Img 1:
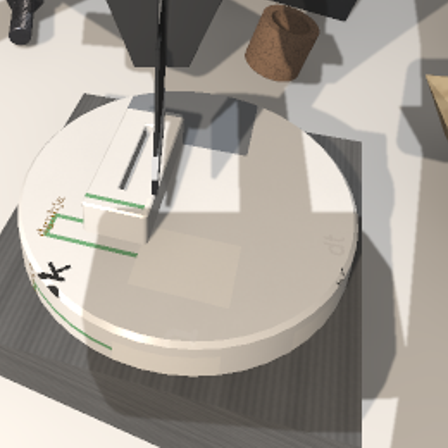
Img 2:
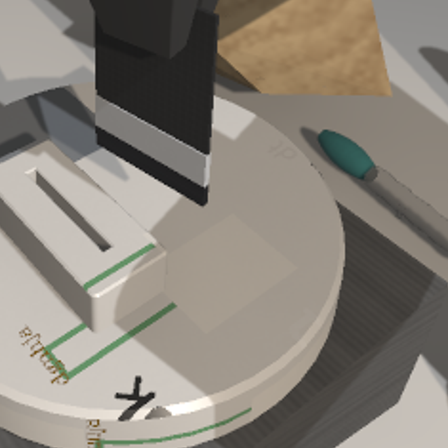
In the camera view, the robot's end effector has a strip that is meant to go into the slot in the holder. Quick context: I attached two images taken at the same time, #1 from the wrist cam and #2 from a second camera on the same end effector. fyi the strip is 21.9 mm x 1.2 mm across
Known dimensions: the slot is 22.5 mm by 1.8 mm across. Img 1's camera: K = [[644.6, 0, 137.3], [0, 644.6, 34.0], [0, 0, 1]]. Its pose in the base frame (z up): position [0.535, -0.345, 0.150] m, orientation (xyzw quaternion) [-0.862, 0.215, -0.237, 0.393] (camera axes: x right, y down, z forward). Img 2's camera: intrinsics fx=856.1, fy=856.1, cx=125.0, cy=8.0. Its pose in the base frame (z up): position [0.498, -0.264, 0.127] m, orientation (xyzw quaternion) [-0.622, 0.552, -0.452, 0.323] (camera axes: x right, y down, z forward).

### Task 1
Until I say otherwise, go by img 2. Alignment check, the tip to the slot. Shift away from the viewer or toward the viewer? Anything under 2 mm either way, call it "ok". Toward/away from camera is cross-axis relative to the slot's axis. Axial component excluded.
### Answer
away
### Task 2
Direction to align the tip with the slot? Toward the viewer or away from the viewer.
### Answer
away
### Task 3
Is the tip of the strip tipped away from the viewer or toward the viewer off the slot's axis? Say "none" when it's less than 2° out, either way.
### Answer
none
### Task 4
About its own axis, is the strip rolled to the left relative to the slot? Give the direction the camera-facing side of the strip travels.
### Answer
no
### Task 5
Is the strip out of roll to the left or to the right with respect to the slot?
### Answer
right
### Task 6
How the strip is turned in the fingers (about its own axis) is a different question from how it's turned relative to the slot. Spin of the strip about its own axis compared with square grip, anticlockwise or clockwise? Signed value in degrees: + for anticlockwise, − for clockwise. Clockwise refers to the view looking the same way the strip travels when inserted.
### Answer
-5.7
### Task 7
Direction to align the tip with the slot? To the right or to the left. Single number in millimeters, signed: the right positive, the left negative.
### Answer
-13
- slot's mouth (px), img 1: [136, 154]
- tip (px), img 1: [158, 156]
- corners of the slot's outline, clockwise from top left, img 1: [146, 124], [152, 125], [126, 189], [118, 187]
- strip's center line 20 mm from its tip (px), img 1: [160, 79]
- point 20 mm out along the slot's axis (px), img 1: [135, 87]
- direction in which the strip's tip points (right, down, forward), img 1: [0.00, 0.85, 0.53]
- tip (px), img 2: [149, 172]
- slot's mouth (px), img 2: [67, 207]
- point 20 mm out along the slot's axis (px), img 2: [62, 115]
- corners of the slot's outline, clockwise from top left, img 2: [26, 173], [35, 168], [112, 245], [103, 250]
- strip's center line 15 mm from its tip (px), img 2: [150, 96]
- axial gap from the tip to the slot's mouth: 12 mm
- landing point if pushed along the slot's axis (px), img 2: [148, 224]
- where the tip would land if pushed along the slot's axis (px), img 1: [158, 196]
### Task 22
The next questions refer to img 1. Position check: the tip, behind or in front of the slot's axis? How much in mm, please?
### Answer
13 mm in front
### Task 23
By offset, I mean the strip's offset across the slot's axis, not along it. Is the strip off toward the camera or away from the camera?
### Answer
toward the camera
